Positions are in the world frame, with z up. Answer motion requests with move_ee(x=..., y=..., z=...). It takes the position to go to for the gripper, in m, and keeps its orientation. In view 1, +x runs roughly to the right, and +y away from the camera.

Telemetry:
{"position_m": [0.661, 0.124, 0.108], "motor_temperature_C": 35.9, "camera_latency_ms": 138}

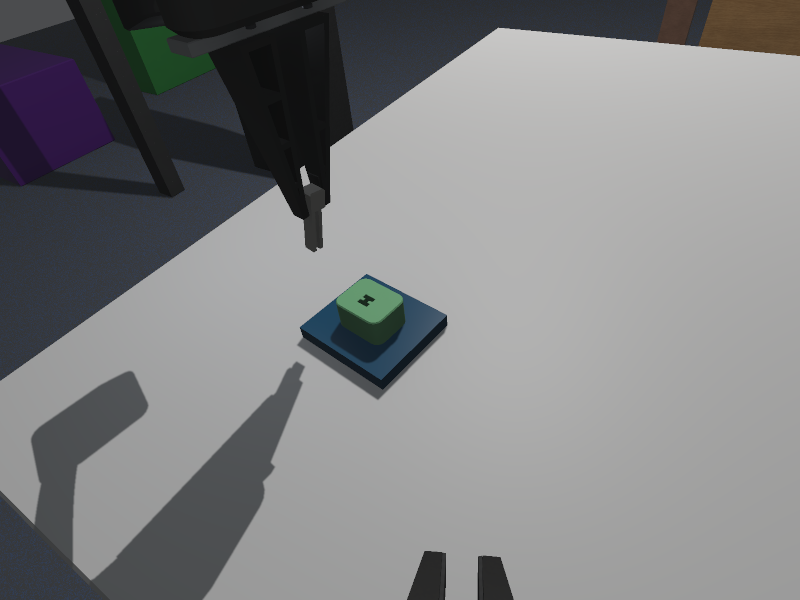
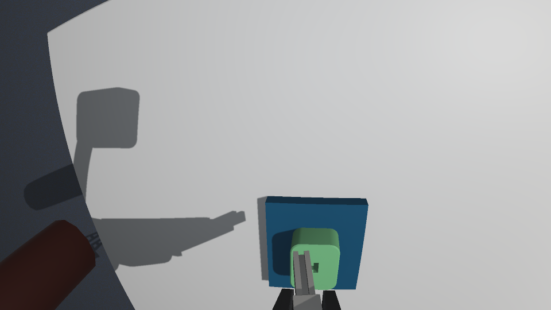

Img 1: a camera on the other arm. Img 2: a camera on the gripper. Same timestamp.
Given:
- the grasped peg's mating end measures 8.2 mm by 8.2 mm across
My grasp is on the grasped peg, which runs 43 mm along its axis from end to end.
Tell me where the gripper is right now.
[0.661, 0.124, 0.108]
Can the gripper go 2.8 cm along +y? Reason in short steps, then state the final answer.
Now at [0.661, 0.124, 0.108]
Move by [0.000, 0.028, 0.000]
x: 0.661 + 0.000 = 0.661
y: 0.124 + 0.028 = 0.152
z: 0.108 + 0.000 = 0.108
Final answer: move_ee(x=0.661, y=0.152, z=0.108)
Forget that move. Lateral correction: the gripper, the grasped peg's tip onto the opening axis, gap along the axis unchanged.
move_ee(x=0.691, y=0.104, z=0.108)
